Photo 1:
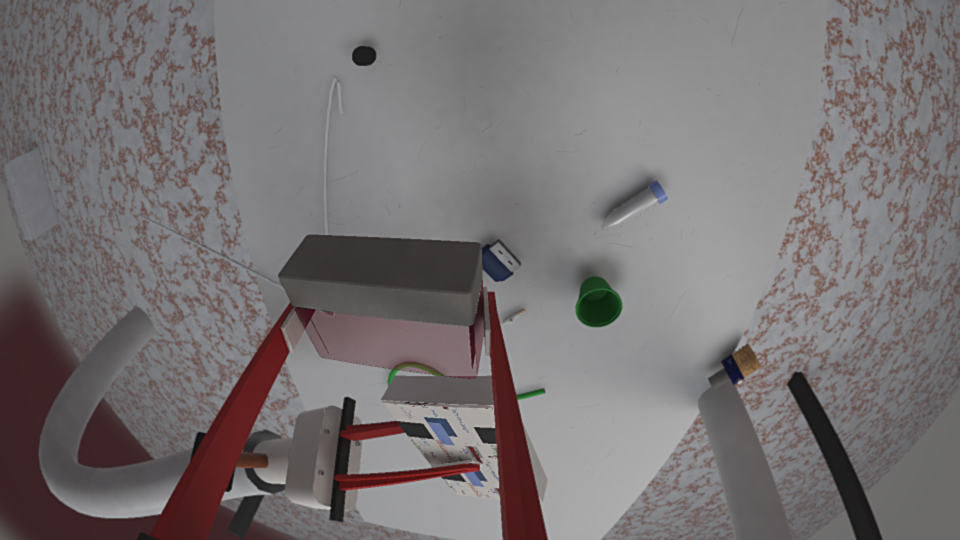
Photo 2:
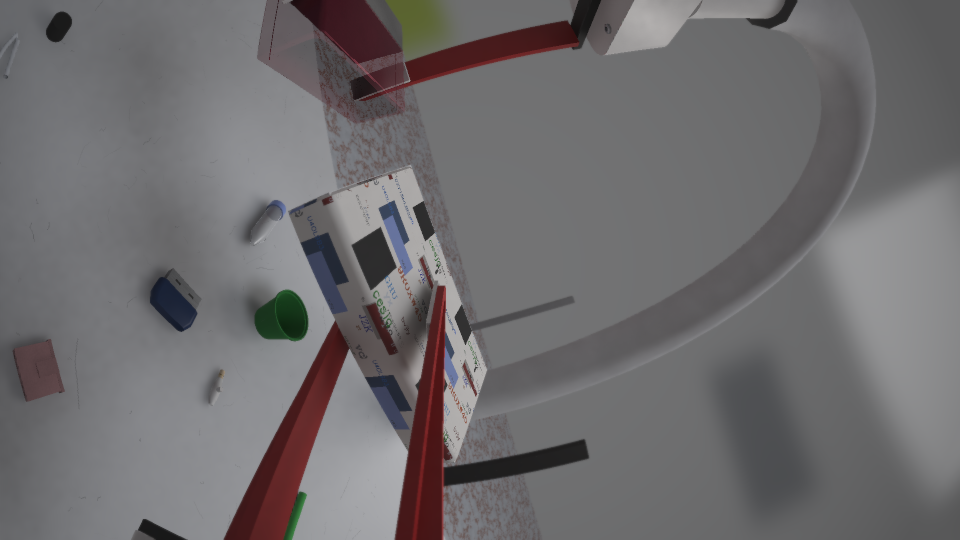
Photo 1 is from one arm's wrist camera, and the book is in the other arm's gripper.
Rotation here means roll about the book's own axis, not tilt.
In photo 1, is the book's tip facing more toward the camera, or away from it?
Toward

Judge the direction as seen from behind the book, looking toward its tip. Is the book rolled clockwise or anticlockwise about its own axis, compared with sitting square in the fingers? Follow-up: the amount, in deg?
13° anticlockwise
